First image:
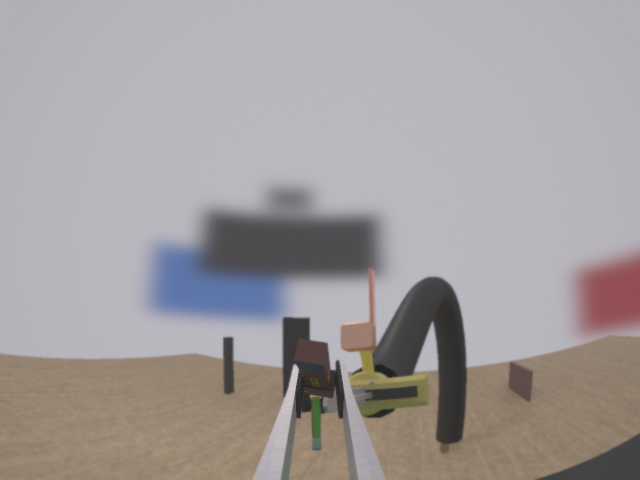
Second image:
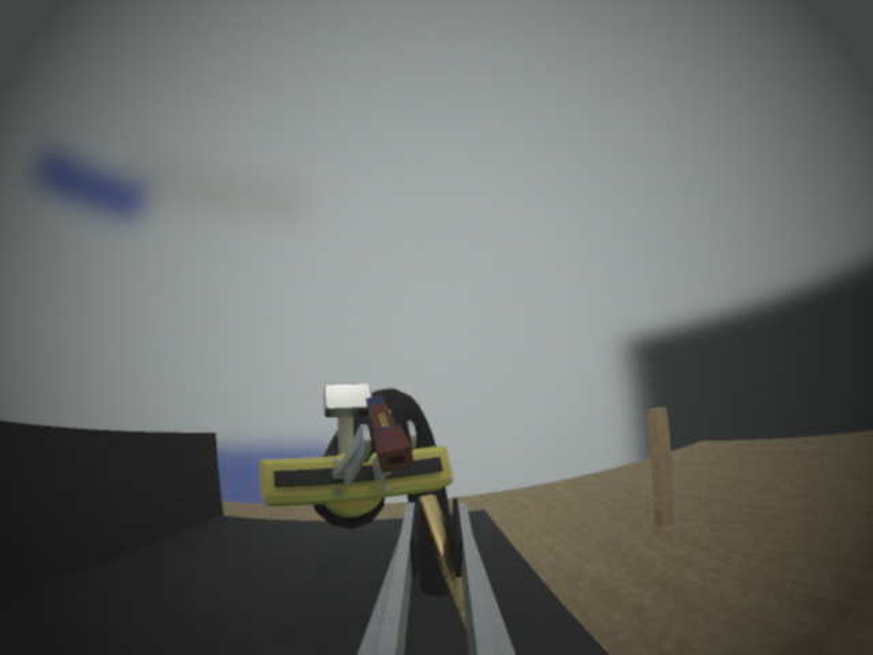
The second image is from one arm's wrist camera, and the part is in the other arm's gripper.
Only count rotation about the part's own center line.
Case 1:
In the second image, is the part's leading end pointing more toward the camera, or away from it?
Toward
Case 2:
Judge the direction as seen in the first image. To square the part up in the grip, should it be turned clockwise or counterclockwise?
Counterclockwise
